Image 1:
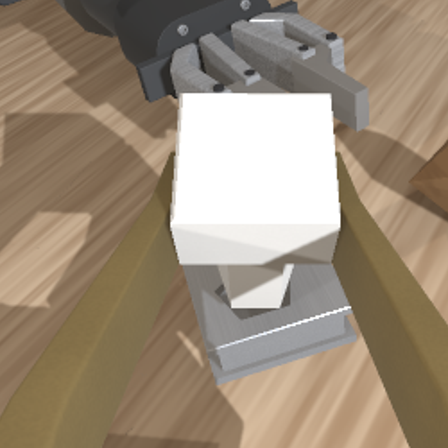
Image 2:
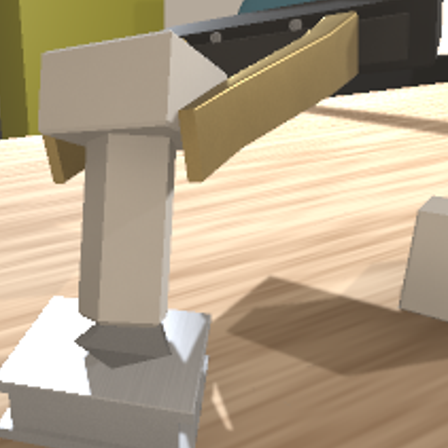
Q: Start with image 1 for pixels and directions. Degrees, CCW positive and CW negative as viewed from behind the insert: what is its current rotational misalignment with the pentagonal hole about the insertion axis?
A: -17°

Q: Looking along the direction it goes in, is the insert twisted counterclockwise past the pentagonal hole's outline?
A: No.

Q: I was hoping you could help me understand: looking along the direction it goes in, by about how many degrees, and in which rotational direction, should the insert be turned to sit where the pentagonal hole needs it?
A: 17° counterclockwise

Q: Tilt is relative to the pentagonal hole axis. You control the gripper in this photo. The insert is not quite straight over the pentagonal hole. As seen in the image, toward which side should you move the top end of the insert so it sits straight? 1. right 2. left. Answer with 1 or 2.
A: 2

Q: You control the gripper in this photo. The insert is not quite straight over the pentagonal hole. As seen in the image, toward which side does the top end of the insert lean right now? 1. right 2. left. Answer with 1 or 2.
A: 1

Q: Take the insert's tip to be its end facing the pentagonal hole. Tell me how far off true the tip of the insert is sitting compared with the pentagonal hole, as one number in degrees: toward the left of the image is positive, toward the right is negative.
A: 4°

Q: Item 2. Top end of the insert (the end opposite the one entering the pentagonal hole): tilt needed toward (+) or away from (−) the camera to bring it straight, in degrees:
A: -22°
